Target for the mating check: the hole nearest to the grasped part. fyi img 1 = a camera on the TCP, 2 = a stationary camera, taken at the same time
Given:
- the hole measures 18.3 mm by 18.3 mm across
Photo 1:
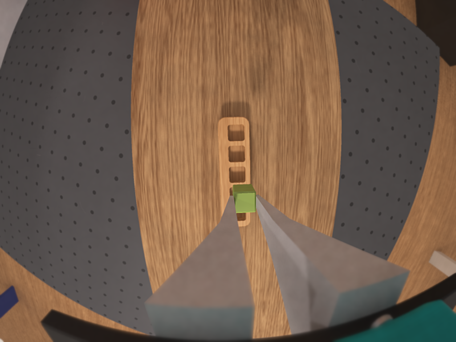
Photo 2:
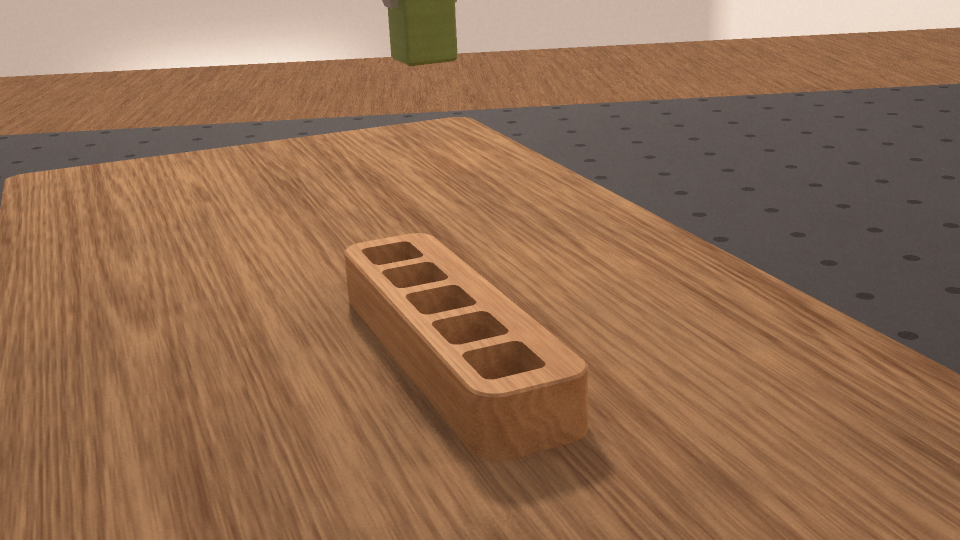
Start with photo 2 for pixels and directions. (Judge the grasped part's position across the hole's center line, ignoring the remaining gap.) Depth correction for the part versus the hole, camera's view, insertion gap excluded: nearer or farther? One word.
nearer
